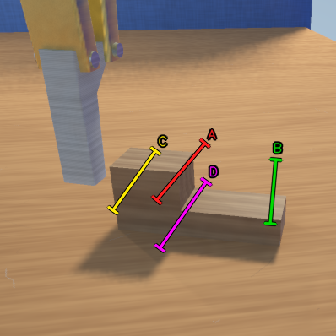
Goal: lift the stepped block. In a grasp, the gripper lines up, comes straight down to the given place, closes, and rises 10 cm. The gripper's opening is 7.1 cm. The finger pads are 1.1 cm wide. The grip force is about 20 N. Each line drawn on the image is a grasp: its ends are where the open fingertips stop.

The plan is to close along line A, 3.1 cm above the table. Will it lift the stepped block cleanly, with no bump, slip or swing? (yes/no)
yes
